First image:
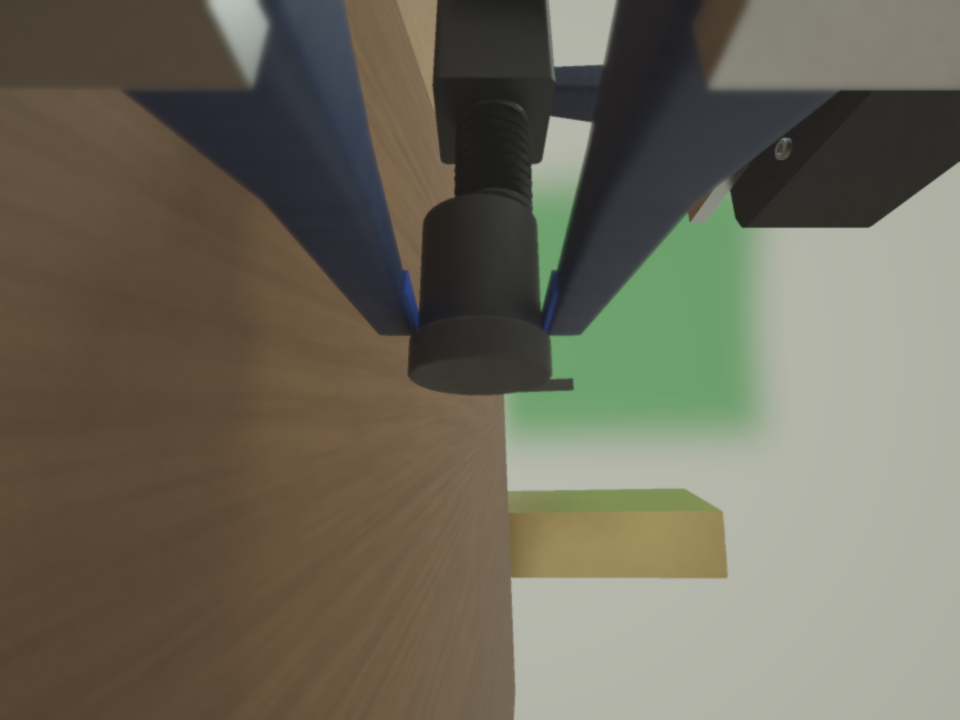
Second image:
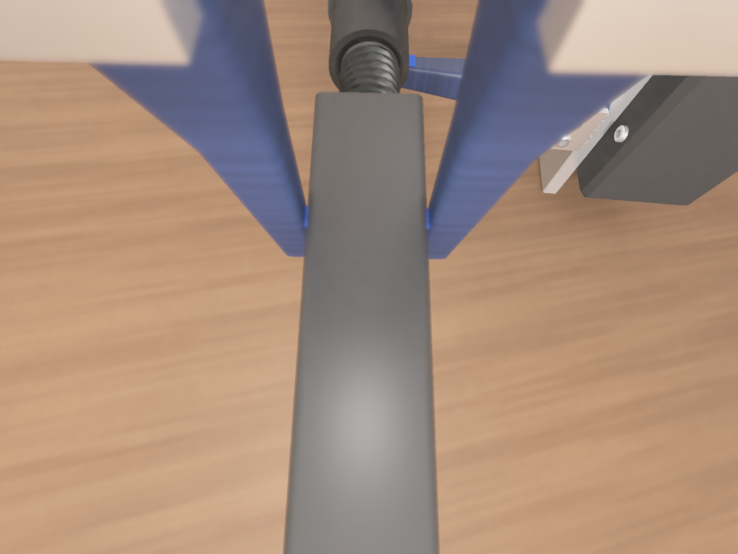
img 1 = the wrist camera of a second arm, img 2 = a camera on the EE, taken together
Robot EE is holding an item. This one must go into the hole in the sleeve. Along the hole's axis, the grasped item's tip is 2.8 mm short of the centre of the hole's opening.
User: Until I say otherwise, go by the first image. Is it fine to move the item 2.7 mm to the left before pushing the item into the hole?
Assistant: Yes. It's already straight, so go ahead.
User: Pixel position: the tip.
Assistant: [493, 217]
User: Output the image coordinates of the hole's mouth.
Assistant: [479, 229]
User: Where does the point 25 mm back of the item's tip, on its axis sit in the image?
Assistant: [492, 116]
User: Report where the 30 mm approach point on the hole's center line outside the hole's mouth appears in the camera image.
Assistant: [479, 108]
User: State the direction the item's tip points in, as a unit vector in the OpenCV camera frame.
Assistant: [0.00, 0.95, -0.31]
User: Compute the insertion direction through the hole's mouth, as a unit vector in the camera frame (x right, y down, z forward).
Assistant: [0.00, 0.95, -0.31]
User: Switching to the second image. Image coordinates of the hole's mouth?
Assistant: [369, 69]
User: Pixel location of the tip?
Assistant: [369, 67]
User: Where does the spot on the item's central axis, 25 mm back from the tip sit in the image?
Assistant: [368, 141]
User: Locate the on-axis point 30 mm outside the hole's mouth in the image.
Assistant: [367, 156]
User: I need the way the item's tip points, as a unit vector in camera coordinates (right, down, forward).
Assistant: [0.01, -0.93, 0.38]
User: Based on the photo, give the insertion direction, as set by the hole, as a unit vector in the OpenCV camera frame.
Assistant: [0.01, -0.93, 0.38]
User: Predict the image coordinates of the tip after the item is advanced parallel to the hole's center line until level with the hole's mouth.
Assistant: [369, 60]
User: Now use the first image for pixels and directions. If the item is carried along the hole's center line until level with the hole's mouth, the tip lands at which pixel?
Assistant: [493, 229]
